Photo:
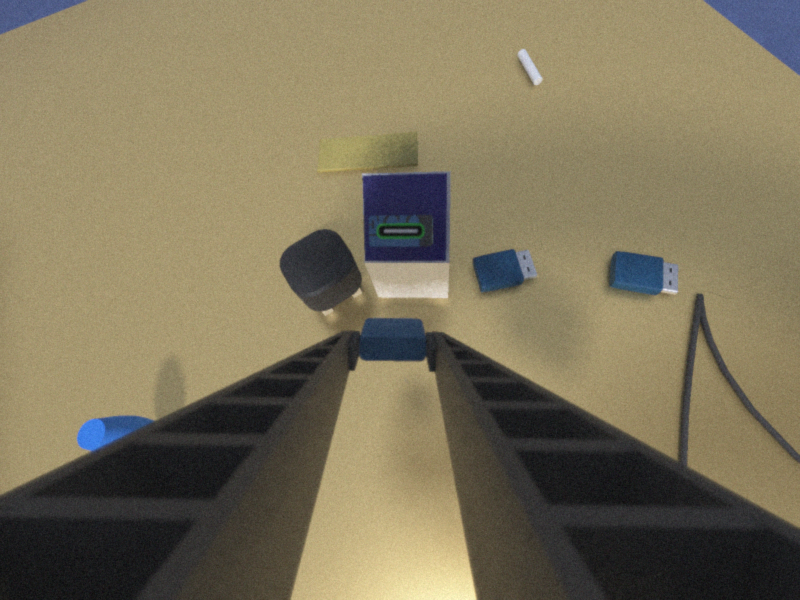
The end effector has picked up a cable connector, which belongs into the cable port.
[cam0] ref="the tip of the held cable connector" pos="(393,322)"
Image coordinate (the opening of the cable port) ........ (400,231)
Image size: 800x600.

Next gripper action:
Swing the cable connector's rear end 7° to the left, pivoting on its tip. Shift the cable connector 38.0 mm toward the top of the picture. Then push it straight in.
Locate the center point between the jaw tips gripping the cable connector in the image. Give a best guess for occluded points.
(393,342)
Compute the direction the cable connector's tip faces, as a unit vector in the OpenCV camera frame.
[0.00, -0.19, 0.98]
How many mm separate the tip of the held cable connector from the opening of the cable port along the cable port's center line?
Unclear when looking along the axis: about 10 to 29 mm. A side view would settle it.
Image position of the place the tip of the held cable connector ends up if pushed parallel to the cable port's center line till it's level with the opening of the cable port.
(399,311)
